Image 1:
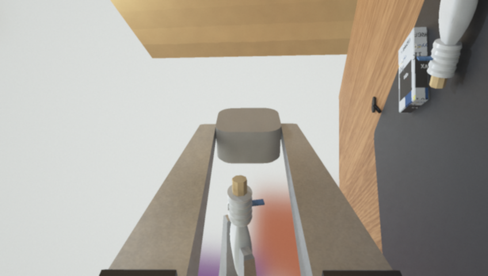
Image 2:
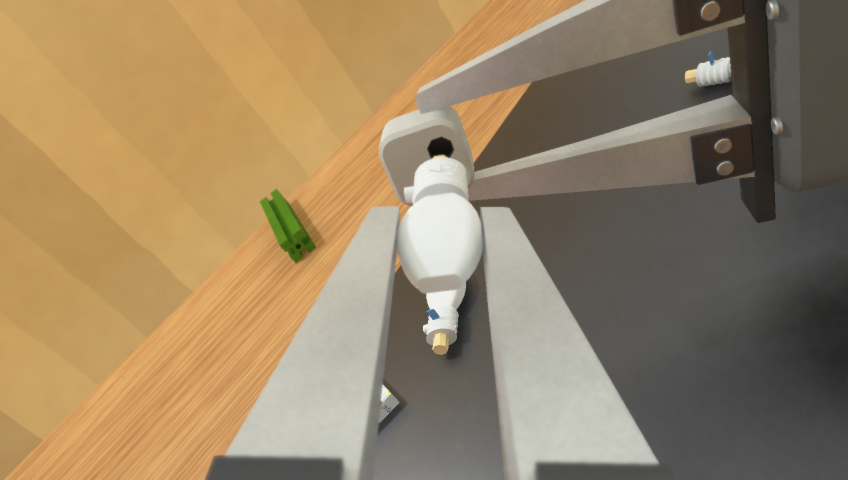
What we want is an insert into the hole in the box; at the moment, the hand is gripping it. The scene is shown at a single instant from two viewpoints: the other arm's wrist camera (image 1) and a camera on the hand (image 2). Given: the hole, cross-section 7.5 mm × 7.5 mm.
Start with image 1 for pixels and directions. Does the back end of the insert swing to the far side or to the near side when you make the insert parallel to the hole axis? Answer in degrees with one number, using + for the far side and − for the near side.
0
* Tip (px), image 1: [239, 178]
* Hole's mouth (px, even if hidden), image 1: [239, 156]
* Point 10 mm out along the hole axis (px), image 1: [239, 175]
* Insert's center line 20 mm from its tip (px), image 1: [240, 212]
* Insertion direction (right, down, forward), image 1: [-0.01, -0.90, -0.43]
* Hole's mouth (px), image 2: [440, 149]
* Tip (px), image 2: [440, 165]
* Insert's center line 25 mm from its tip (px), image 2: [440, 204]
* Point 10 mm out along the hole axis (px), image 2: [440, 162]
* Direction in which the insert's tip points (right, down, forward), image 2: [0.04, -0.54, 0.84]
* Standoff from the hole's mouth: 12 mm
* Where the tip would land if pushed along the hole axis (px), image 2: [440, 149]
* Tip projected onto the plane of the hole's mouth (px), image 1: [239, 156]

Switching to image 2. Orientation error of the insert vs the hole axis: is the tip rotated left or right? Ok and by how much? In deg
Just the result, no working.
0°
